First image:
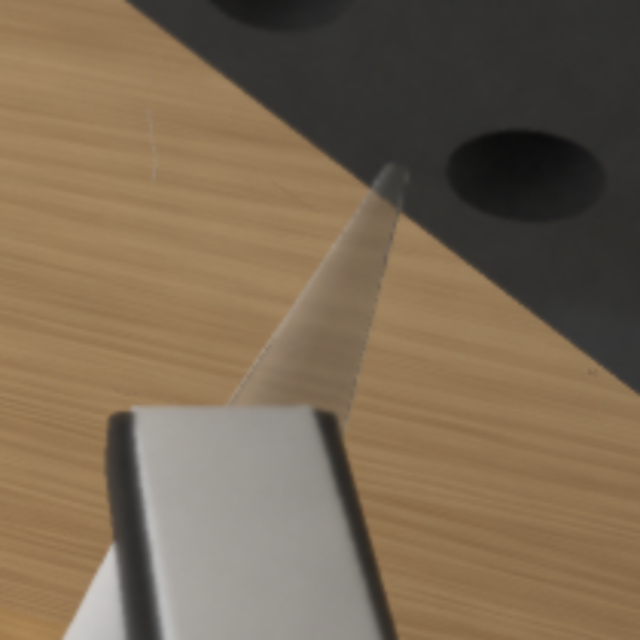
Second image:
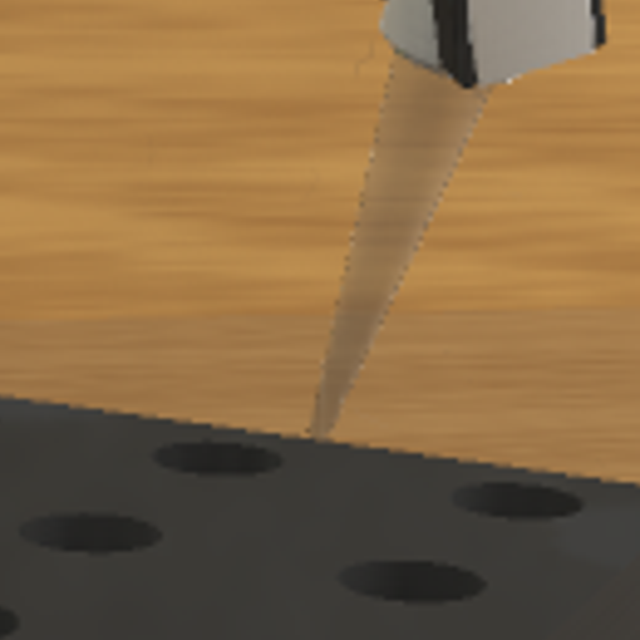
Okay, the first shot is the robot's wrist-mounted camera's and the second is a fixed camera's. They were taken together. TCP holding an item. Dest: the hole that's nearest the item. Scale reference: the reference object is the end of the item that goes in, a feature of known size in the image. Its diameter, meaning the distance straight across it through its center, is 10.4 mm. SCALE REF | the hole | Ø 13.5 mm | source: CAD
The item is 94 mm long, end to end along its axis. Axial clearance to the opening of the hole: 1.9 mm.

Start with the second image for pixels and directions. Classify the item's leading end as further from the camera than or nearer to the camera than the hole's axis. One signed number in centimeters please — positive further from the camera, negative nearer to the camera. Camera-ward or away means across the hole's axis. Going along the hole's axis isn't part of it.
0.40
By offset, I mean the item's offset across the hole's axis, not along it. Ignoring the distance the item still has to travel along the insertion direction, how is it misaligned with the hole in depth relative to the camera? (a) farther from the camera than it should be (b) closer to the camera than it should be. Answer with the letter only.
a
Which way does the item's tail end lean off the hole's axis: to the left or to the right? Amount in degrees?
15 degrees right
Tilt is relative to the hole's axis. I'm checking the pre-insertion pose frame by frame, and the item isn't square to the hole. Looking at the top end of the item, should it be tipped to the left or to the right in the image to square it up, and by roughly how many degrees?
To the left, about 15°
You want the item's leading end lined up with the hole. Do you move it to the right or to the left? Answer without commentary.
left
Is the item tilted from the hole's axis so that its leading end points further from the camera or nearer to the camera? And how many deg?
10 degrees further
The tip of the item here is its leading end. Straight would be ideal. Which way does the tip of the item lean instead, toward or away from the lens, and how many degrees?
Away from the lens, 10°
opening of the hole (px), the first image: (524, 177)
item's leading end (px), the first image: (396, 172)
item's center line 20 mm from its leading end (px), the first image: (336, 309)
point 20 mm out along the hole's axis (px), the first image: (508, 367)
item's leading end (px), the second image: (317, 435)
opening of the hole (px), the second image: (216, 458)
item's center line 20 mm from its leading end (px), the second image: (377, 260)
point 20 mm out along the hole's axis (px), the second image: (224, 263)
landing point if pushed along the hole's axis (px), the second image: (316, 453)
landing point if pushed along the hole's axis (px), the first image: (399, 156)
